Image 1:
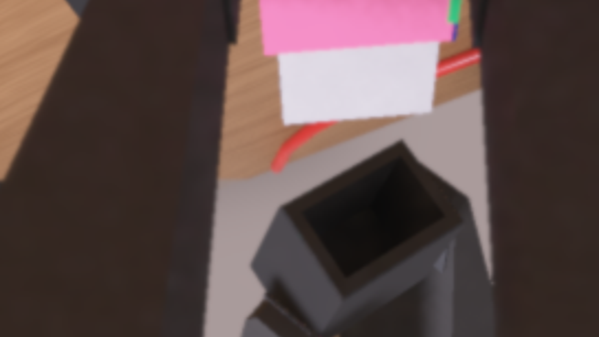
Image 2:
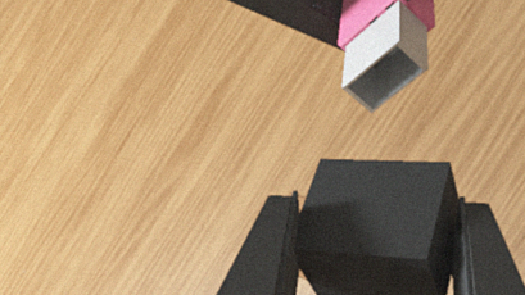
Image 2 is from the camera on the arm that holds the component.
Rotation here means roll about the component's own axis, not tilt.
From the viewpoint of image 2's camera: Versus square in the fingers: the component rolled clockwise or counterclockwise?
counterclockwise
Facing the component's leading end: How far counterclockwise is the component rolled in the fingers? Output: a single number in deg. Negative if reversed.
-15.8
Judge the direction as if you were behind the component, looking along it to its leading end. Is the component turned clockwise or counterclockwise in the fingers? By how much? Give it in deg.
counterclockwise, 15.8°
